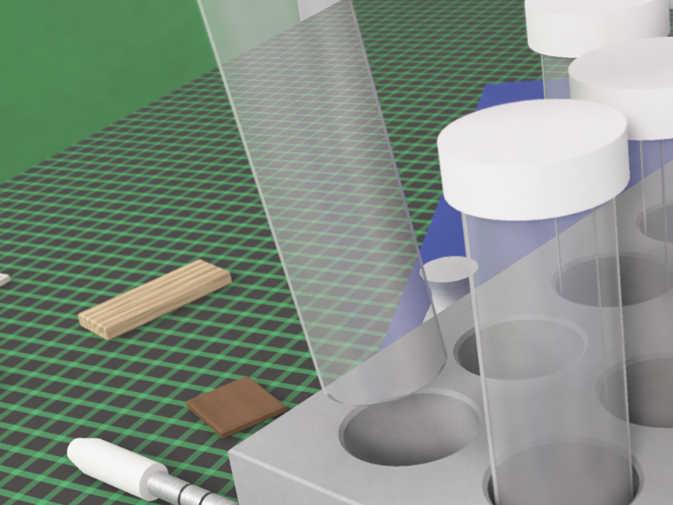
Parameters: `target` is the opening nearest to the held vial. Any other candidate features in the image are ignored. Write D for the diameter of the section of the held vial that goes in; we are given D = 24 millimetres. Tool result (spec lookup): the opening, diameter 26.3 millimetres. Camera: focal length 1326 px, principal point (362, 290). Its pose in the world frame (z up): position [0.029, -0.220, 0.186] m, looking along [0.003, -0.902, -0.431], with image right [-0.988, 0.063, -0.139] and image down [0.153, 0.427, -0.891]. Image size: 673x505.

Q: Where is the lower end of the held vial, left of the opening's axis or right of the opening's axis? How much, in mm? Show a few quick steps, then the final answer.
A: Leading end at (385, 373), opening at (410, 424)
Gap along the axis ≈ 13.6 mm
Pushed straight in, it lands at (394, 435)
Its miss has a component of 17.0 px left
Scale that way ≈ 5.26 px/mm
Offset = 17.0 / 5.26 = 3.2 mm
Answer: Left, 3.2 mm
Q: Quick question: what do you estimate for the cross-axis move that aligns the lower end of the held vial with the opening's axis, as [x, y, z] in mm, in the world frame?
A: [-3.3, -3.0, 0.0]
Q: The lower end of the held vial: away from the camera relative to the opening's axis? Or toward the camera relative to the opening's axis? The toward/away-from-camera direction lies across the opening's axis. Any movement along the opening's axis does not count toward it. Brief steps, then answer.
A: Leading end at (385, 373), opening at (410, 424)
Gap along the axis ≈ 13.6 mm
Pushed straight in, it lands at (394, 435)
Its miss has a component of 8.5 px toward the camera
Scale that way ≈ 2.79 px/mm
Offset = 8.5 / 2.79 = 3.0 mm
Answer: Toward
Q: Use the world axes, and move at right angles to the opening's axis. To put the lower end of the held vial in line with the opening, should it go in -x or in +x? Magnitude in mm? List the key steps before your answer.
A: Move right ≈ 3.2 mm, along [-1.00, 0.01, 0.00]
Move away from the camera ≈ 3.0 mm, along [-0.01, -1.00, 0.00]
x: 3.2 × -1.0 + 3.0 × -0.01 = -3.2 mm
Answer: -x, 3.2 mm
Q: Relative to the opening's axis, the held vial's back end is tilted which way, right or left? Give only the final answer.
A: Left
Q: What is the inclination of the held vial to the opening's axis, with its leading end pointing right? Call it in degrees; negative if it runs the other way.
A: 7
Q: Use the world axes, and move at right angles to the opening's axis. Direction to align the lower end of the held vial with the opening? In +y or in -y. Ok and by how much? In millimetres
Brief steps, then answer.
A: Move right ≈ 3.2 mm, along [-1.00, 0.01, 0.00]
Move away from the camera ≈ 3.0 mm, along [-0.01, -1.00, 0.00]
y: 3.2 × 0.01 + 3.0 × -1.0 = -3.0 mm
Answer: -y, 3.0 mm
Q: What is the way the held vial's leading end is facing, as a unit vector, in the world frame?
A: [-0.12, 0.01, -0.99]
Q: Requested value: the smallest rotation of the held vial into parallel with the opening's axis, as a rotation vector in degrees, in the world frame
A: [-1, -7, 0]
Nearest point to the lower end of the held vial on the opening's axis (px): (401, 363)
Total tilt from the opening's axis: 7°
